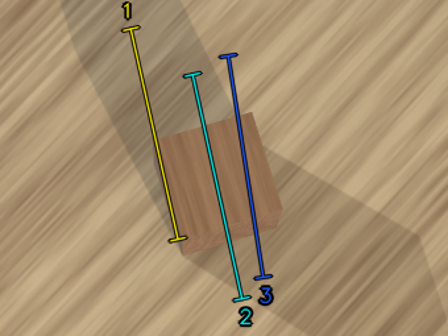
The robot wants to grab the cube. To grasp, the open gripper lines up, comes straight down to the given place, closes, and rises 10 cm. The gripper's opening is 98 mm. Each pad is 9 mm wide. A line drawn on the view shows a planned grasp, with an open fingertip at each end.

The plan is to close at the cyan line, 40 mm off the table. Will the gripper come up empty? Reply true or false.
false
